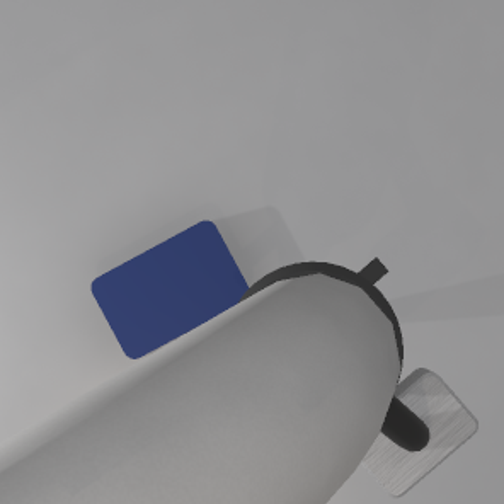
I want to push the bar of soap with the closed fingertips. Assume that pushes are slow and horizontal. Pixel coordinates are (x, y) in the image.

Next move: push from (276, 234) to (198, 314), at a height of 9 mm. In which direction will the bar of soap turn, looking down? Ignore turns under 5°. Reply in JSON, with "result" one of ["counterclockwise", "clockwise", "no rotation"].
{"result": "clockwise"}
